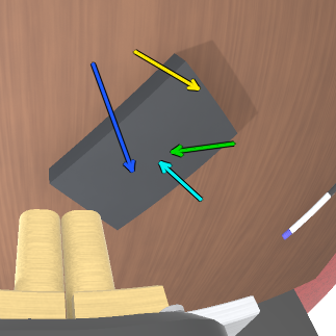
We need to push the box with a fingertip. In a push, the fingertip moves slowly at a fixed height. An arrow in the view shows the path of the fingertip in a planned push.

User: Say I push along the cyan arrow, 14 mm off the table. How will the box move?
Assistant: It slides along with almost no turn.
